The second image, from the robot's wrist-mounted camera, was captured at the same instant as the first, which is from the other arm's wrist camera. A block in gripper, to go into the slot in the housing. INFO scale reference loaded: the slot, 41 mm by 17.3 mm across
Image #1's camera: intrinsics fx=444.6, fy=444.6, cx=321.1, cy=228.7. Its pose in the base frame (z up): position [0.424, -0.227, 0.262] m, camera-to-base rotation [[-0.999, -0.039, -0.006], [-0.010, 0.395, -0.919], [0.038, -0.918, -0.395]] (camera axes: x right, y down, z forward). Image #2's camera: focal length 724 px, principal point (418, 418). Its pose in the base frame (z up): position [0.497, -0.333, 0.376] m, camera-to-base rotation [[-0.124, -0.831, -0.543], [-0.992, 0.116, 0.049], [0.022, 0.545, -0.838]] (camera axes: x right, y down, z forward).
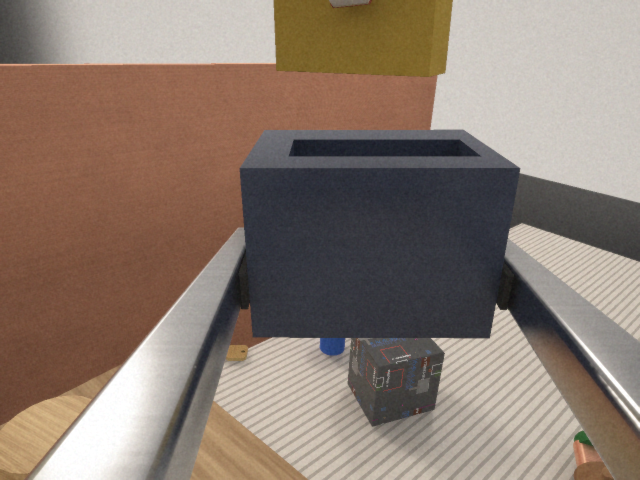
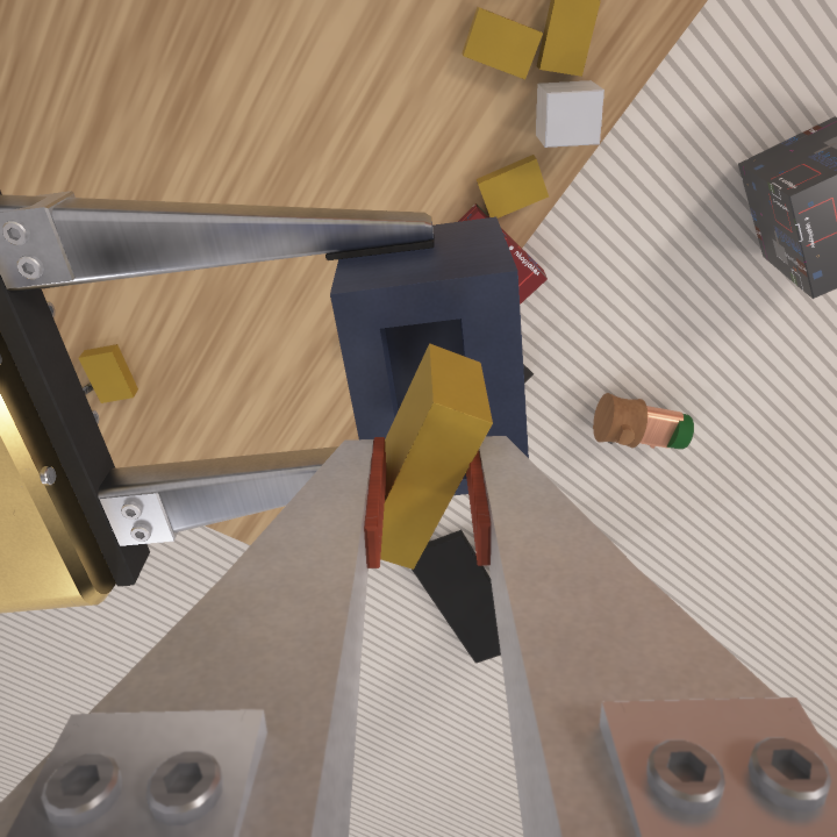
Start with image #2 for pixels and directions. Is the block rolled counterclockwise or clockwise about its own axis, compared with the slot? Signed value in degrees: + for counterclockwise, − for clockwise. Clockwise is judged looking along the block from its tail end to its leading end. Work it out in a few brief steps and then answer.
Across its leading end, its midline runs from (395, 416) to (444, 433)
Matched to the slot, that would run from (394, 427) to (446, 421)
So it's rolled about 30° clockwise
=> -30

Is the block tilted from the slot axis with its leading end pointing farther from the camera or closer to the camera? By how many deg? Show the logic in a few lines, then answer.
Leading end at (420, 424)
20 mm back along its center line: (422, 483)
If it were straight, that would be at (422, 483)
The difference has a component of 0.0 px closer to the camera
At about 4.6 px/mm, that's 0.0 / 4.6 = 0.0 mm
Its tail end leans asin(0.0 / 20) = 0° that way
=> 0 deg

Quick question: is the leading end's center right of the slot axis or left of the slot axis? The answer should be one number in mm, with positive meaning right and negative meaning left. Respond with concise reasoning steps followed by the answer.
Leading end at (420, 424), slot at (431, 407)
Gap along the axis ≈ 16.5 mm
Pushed straight in, it lands at (419, 385)
Its miss has a component of 11.6 px left
Scale that way ≈ 4.5 px/mm
Offset = 11.6 / 4.5 = 2.6 mm
=> -2.6

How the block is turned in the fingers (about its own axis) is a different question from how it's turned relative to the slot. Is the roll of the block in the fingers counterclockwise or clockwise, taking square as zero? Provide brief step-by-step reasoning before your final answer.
Across its leading end, its midline runs from (395, 416) to (444, 433)
Square in the fingers, that would run from (393, 425) to (446, 423)
So it's rolled about 24° clockwise
=> clockwise

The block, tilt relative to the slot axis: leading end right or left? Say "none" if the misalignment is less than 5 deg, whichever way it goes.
none

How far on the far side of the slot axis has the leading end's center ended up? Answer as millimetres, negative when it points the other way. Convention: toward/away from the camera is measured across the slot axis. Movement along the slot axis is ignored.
-5.7

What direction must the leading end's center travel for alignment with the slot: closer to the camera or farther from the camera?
farther
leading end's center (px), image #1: (357, 72)
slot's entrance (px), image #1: (380, 147)
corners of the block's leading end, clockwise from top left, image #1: (276, 70), (302, 68), (445, 73), (429, 77)
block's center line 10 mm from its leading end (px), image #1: (358, 19)
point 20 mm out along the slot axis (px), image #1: (385, 53)
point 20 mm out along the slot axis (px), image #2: (434, 457)
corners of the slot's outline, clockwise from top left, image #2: (379, 328), (461, 318), (477, 477), (405, 485)
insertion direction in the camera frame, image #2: [-0.01, -0.51, 0.86]
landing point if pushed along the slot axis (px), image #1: (355, 149)
